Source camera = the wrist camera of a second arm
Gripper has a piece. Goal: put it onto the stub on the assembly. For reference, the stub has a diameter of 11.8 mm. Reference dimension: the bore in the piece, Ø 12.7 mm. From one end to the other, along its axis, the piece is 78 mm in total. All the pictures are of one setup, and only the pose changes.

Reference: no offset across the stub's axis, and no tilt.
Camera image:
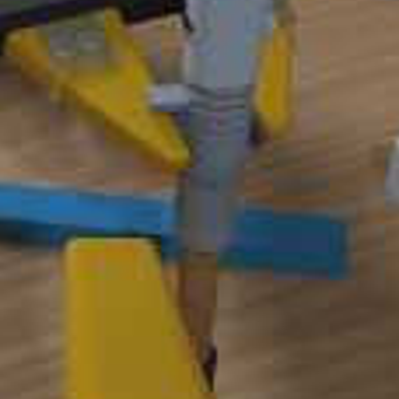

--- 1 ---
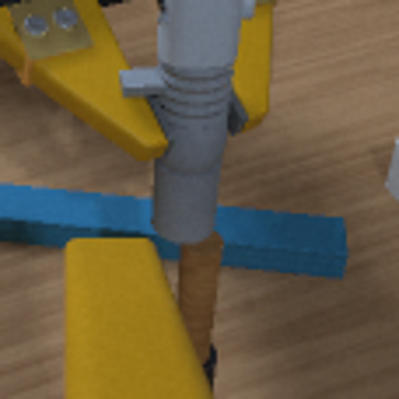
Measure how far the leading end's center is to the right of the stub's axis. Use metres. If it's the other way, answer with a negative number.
-0.0058

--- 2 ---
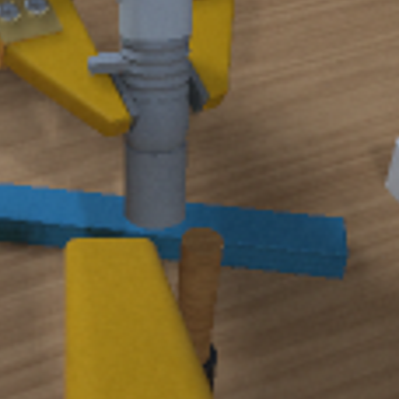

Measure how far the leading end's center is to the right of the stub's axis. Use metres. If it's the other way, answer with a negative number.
-0.0138

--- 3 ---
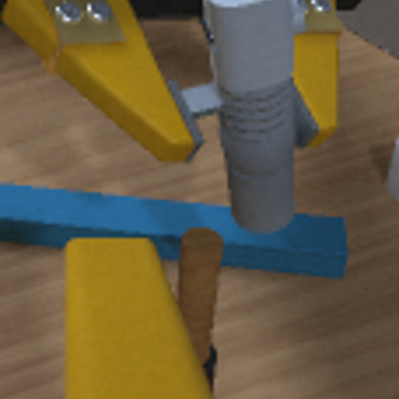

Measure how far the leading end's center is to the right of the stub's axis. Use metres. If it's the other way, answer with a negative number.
0.0151

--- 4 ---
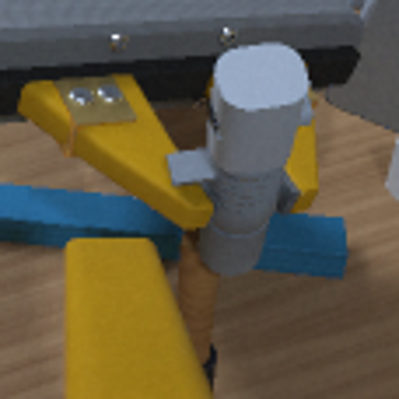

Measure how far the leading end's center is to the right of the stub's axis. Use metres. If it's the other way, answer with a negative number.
0.0076

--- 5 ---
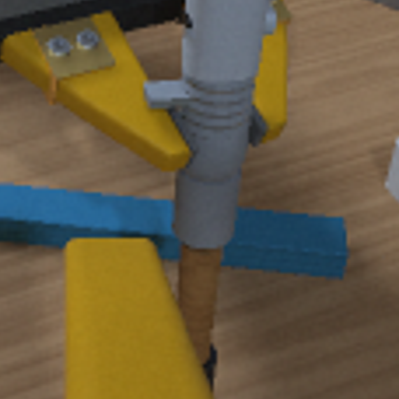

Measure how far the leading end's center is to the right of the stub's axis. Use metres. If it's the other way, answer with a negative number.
-0.0003

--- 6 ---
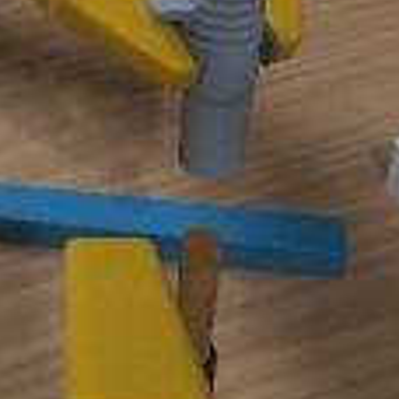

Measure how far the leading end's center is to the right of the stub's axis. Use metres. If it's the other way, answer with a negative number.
-0.0001
